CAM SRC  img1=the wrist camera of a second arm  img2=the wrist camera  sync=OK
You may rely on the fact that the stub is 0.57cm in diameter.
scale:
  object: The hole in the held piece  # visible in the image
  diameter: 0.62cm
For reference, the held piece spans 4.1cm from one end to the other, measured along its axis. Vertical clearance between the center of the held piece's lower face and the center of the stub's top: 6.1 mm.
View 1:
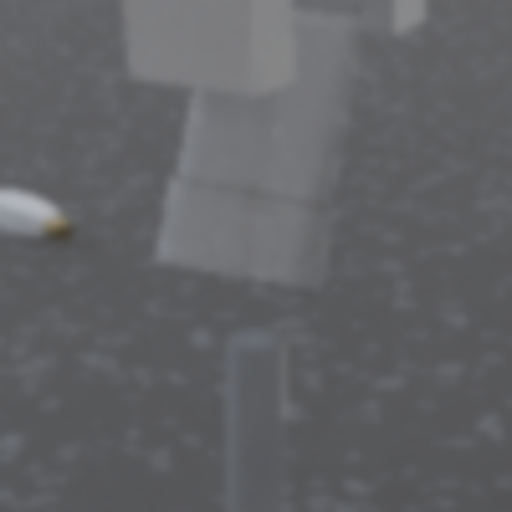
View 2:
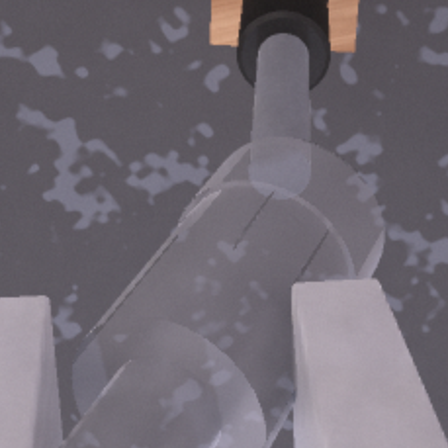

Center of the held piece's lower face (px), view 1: (237, 280)
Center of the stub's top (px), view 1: (257, 339)
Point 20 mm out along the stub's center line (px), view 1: (259, 136)
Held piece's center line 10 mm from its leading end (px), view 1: (257, 177)
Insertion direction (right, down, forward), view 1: [-0.02, 0.96, 0.29]
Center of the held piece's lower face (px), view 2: (296, 218)
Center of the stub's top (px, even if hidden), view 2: (279, 172)
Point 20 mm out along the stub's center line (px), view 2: (275, 293)
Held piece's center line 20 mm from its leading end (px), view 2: (208, 347)
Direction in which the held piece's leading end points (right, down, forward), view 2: [0.42, -0.35, 0.84]
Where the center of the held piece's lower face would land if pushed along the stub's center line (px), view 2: (296, 184)
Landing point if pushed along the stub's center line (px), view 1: (237, 340)
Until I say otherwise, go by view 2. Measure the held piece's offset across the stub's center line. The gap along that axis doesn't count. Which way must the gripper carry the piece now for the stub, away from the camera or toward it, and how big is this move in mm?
Toward the camera, 1.3 mm.
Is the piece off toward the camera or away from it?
away
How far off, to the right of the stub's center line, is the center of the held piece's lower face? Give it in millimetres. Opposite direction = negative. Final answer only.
1.6
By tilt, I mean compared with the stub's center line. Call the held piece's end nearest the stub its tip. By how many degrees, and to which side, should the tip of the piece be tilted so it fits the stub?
19° to the left
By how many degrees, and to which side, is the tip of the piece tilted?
19° to the right
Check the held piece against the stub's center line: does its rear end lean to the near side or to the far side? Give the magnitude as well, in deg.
1° to the far side
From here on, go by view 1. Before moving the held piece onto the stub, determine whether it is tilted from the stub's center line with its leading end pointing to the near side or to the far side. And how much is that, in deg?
16° to the near side
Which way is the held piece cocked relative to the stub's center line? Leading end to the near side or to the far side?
Near side
